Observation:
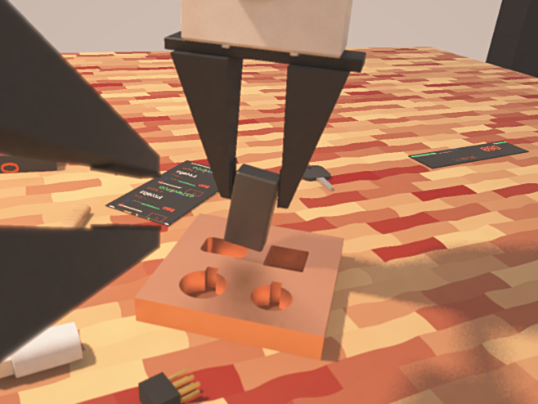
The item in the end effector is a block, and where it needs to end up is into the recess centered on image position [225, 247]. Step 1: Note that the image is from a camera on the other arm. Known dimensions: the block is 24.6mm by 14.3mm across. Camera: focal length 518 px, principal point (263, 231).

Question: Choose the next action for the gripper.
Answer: Swing the block's top 8° left and 3° to the far side, pivoting on its tip. Shift the block 12.0 mm left and 8.9 mm to the far side. Then push it straight in.
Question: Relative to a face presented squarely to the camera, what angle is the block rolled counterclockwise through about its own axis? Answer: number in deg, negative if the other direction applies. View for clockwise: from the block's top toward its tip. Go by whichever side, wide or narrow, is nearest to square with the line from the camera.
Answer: -10
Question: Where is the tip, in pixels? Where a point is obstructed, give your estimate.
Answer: (245, 241)
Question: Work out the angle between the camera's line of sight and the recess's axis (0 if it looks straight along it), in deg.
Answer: 59°
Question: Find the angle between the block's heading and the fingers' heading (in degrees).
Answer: 8°
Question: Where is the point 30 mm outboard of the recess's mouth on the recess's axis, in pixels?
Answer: (226, 204)
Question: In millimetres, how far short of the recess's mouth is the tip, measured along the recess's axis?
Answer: 10.2 mm
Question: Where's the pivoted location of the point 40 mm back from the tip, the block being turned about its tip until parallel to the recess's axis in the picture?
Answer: (248, 181)
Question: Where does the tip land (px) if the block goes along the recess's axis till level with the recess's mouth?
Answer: (244, 255)
